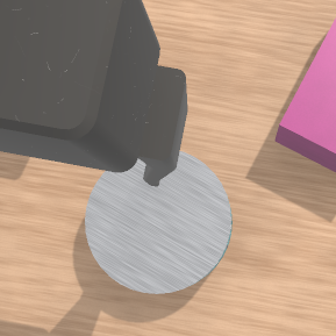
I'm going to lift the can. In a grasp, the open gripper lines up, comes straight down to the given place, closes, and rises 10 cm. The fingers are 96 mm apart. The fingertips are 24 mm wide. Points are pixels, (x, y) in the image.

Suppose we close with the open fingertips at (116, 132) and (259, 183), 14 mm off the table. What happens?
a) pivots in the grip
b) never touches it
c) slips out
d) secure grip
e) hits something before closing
c
